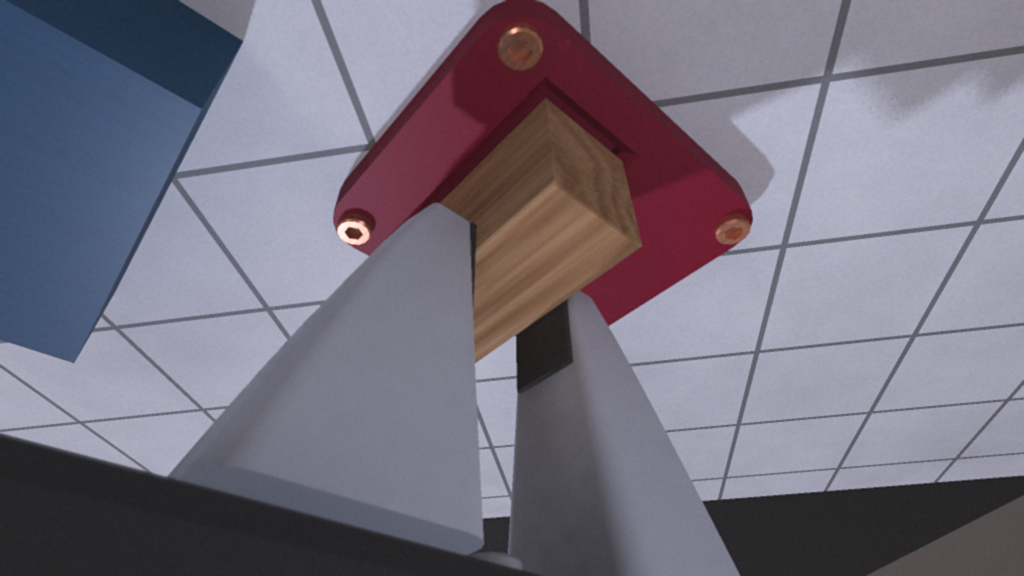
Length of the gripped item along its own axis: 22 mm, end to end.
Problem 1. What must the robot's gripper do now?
It's lined up and straight, so guide it straight in.
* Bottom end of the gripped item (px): (503, 204)
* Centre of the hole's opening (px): (503, 201)
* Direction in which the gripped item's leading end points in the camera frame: [-0.01, -0.74, 0.67]
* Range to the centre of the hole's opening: 11.5 cm
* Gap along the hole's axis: 1 mm
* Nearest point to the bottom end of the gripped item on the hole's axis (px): (503, 205)
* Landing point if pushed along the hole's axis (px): (503, 200)
